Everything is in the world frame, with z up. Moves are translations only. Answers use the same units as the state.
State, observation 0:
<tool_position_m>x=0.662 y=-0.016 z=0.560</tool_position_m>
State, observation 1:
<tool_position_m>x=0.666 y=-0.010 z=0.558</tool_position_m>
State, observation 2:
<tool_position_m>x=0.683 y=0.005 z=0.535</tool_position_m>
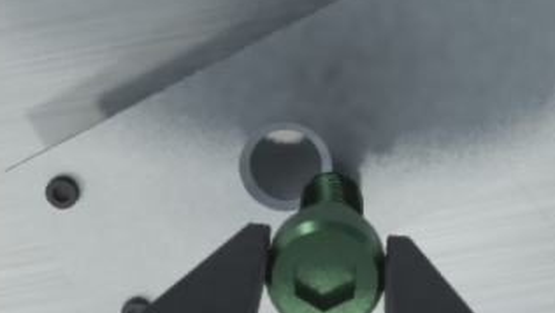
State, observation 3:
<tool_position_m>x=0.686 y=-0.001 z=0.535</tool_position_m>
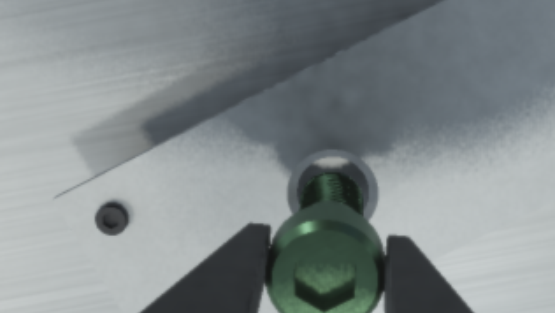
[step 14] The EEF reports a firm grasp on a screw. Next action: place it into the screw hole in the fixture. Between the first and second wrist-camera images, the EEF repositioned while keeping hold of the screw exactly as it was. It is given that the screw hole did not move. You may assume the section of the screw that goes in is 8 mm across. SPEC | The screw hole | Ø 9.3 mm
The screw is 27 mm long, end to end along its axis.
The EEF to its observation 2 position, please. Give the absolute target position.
x=0.683 y=0.005 z=0.535
